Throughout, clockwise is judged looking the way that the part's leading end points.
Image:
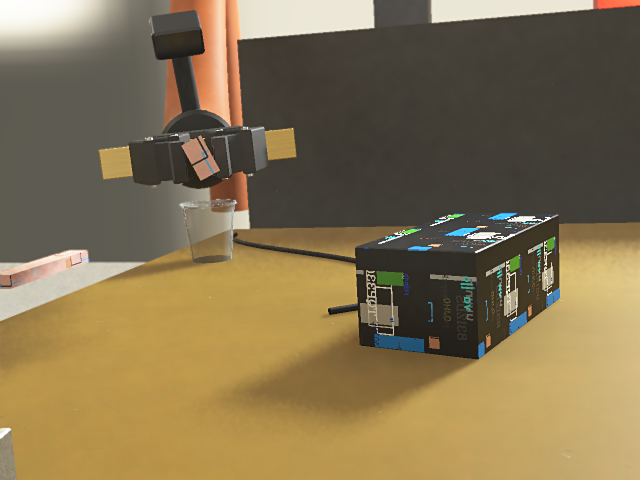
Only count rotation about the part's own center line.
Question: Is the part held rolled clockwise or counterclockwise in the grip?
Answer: clockwise
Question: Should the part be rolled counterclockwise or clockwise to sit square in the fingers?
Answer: counterclockwise
